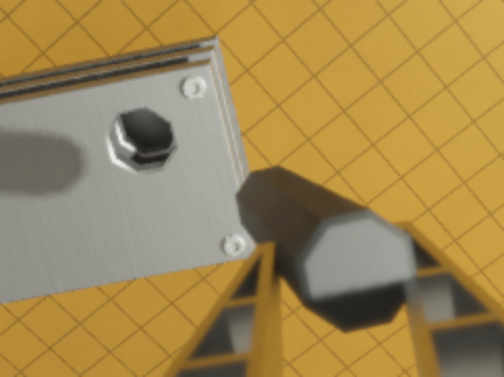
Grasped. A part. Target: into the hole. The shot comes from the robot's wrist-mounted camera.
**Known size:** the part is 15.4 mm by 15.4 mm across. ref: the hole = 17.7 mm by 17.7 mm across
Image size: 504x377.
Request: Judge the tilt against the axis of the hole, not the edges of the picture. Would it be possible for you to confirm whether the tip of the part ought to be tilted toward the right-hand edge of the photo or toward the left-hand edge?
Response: It ought to be tilted toward the right-hand edge.
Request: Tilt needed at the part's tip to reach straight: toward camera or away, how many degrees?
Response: Toward, 18°
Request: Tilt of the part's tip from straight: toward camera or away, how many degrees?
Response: Away, 18°
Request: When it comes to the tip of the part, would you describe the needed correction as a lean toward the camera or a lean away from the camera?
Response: Toward
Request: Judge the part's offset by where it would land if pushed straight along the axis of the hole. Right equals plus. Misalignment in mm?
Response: 34.6 mm
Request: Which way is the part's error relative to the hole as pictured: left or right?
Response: Right
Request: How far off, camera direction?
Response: 20.7 mm too close to the camera.
